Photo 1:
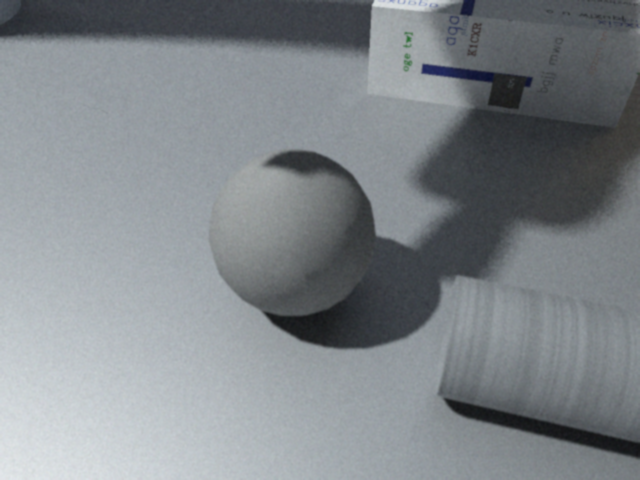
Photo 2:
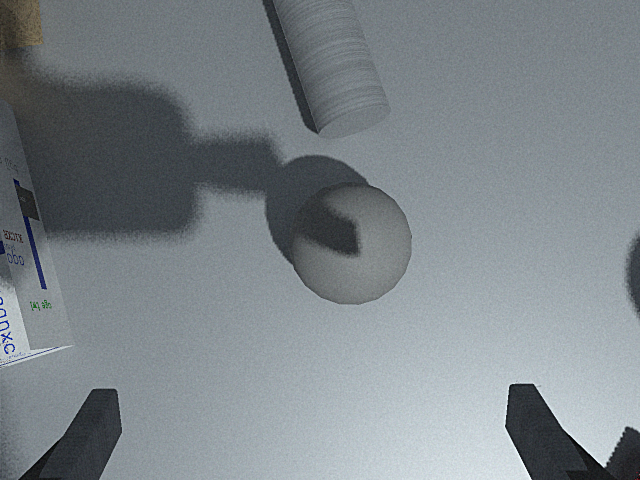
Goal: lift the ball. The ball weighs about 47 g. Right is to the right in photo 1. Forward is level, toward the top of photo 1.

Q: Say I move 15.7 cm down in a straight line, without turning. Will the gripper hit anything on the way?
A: Yes.
